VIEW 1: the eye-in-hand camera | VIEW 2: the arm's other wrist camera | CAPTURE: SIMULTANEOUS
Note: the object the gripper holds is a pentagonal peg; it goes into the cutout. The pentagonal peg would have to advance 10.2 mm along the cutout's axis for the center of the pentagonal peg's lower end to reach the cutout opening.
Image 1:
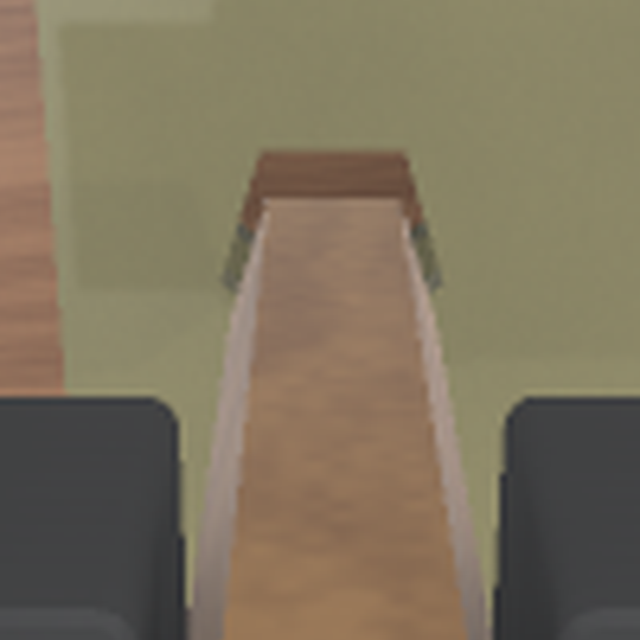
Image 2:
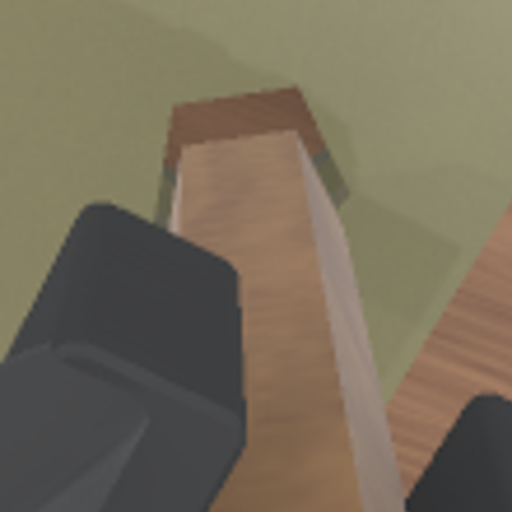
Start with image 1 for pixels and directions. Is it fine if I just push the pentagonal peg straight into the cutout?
Yes. It's lined up and straight, so guide it straight in.
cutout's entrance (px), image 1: [332, 248]
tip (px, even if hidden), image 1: [332, 284]
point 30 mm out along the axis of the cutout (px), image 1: [334, 369]
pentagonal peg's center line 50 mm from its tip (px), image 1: [338, 559]
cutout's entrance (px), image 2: [247, 179]
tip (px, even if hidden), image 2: [249, 211]
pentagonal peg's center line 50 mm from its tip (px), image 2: [267, 442]
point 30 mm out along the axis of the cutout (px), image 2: [255, 285]
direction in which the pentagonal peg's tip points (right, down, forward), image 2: [0.01, -0.41, 0.91]
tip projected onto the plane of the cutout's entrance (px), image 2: [247, 179]
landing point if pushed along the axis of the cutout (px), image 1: [332, 248]
